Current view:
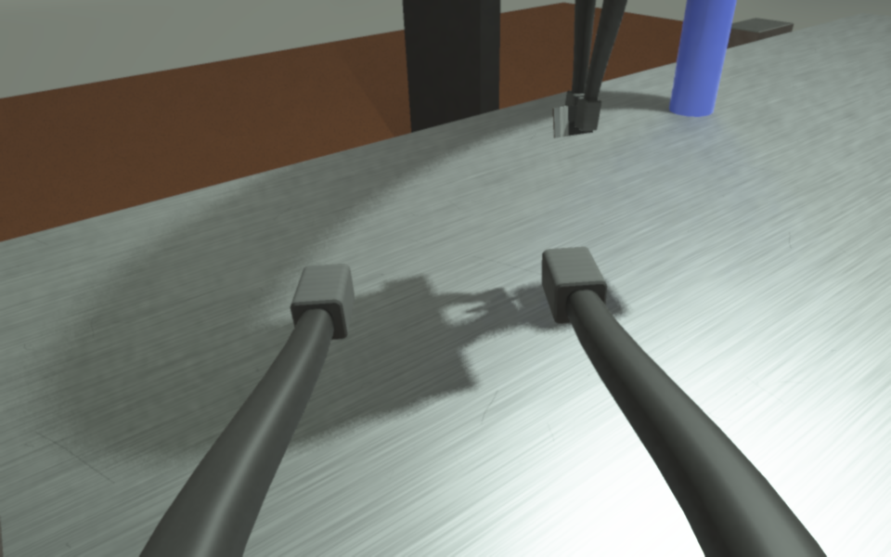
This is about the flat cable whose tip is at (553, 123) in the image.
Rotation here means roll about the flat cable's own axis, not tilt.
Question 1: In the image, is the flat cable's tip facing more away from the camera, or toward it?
Toward

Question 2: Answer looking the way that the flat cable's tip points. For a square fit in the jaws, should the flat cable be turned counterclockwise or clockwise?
Counterclockwise
